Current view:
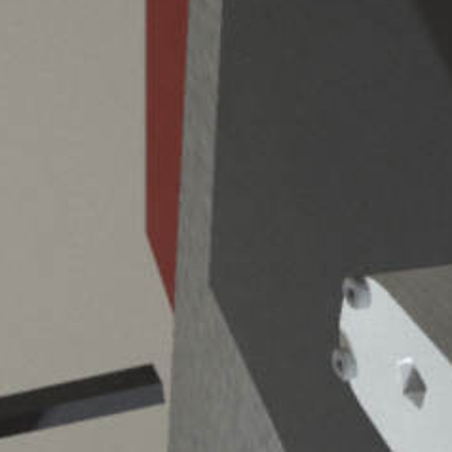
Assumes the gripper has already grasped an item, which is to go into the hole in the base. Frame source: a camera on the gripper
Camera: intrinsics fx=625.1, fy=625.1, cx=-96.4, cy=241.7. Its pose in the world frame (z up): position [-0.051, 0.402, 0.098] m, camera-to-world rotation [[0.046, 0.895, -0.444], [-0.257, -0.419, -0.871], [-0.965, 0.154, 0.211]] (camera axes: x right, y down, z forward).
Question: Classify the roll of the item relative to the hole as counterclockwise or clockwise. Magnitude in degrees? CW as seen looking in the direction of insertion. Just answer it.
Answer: counterclockwise, 12°

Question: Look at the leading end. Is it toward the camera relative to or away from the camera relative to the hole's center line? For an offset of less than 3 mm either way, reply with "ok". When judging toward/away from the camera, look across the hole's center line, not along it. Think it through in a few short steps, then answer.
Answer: Leading end at [157, 383], hole at [410, 382]
Gap along the axis ≈ 39.4 mm
Pushed straight in, it lands at [396, 358]
Its miss has a component of 6.5 px away from the camera
Scale that way ≈ 3.0 px/mm
Offset = 6.5 / 3.0 = 2.2 mm
Final answer: ok

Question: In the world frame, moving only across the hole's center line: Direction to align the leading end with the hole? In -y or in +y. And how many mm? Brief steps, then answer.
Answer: Move down in the image ≈ 4.0 mm, along [0.98, -0.19, 0.00]
Move away from the camera ≈ -2.2 mm, along [-0.19, -0.98, 0.00]
y: 4.0 × -0.19 + -2.2 × -0.98 = 1.4 mm
Final answer: +y, 1.4 mm

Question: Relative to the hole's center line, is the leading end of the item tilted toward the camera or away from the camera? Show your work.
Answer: If it were straight, the item would be seen about 82° from end-on
It's seen about 77° from end-on
Its tail end leans 82 - 77 = 5° toward the camera, so its leading end points away from the camera
Final answer: away

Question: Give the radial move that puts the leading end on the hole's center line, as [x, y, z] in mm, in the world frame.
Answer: [4.4, 1.4, 0.0]

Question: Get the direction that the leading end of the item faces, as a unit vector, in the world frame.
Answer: [-0.13, -0.07, -0.99]

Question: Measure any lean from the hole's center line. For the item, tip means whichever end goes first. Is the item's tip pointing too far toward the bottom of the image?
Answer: No

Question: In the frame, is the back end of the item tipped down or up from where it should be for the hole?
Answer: down

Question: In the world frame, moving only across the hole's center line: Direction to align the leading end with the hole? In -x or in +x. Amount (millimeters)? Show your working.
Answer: Move down in the image ≈ 4.0 mm, along [0.98, -0.19, 0.00]
Move away from the camera ≈ -2.2 mm, along [-0.19, -0.98, 0.00]
x: 4.0 × 0.98 + -2.2 × -0.19 = 4.3 mm
Final answer: +x, 4.3 mm
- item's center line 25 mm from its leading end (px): [24, 412]
